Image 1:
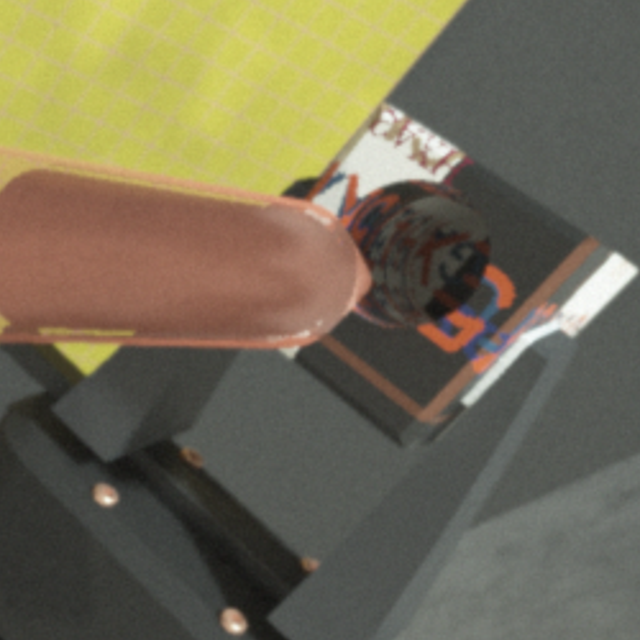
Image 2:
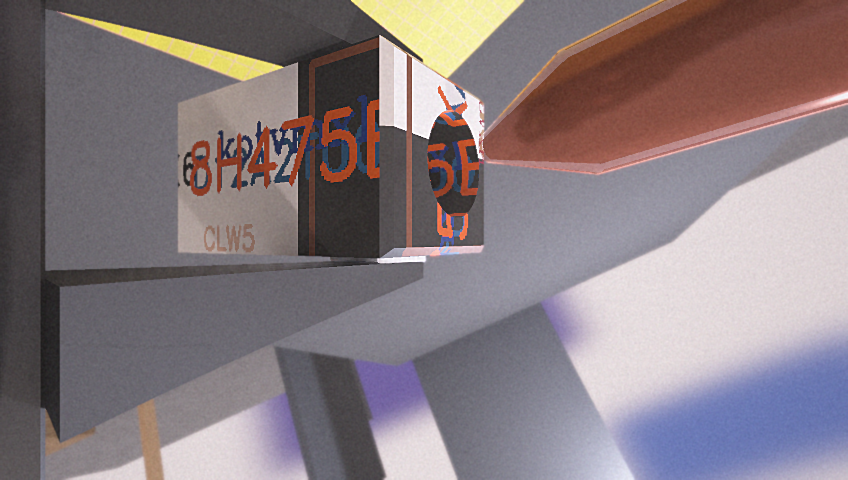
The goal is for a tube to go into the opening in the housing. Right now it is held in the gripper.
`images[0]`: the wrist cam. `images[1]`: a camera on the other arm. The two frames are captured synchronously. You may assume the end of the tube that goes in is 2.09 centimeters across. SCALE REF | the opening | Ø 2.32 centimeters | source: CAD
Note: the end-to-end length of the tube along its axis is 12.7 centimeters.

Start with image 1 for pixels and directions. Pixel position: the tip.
[354, 281]
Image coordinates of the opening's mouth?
[406, 254]
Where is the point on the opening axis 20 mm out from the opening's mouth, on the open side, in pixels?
[372, 244]
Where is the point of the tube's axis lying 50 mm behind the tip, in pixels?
[146, 260]
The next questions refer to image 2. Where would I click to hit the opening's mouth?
[456, 164]
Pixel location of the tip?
[485, 149]
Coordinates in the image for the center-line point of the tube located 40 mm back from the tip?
[742, 51]
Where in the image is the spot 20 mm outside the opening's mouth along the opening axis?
[547, 154]
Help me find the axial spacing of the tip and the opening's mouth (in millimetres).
10 mm
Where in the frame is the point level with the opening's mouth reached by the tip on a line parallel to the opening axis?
[440, 155]
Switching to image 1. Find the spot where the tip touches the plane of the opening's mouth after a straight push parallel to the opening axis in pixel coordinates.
[372, 284]
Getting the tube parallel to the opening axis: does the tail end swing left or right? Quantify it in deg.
Right, 13.2 degrees
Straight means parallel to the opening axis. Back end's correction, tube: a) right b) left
a
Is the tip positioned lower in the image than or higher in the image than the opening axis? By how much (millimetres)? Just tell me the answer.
Lower, 5 mm
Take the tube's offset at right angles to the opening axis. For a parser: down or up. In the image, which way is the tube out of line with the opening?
down
